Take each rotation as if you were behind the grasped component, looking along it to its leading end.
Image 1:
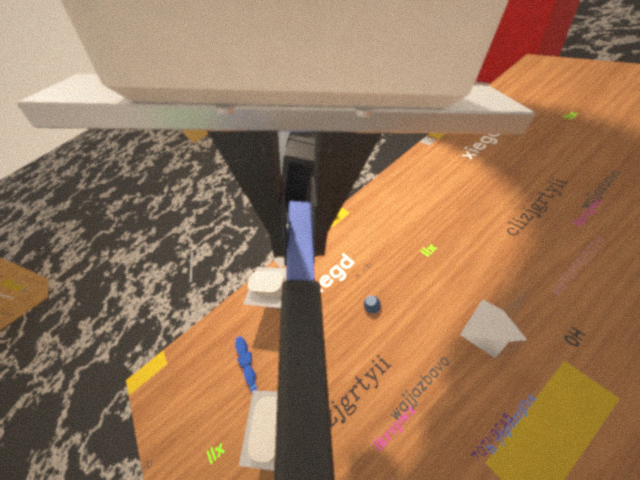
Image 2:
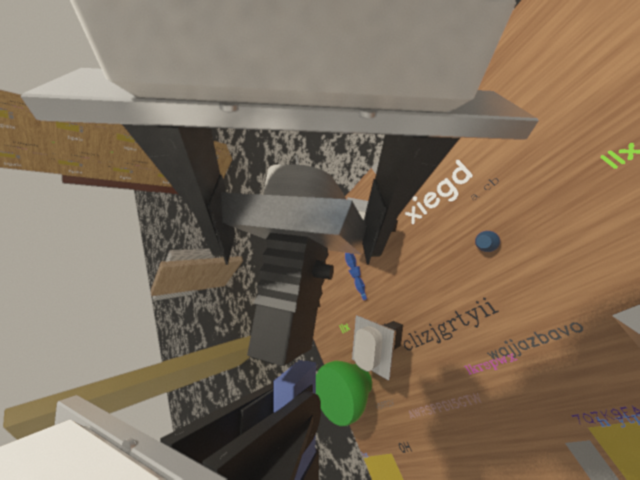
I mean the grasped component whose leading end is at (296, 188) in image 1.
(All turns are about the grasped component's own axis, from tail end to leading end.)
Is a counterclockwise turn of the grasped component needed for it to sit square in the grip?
Yes
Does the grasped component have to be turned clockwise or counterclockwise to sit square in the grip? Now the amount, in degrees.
Counterclockwise, 22°
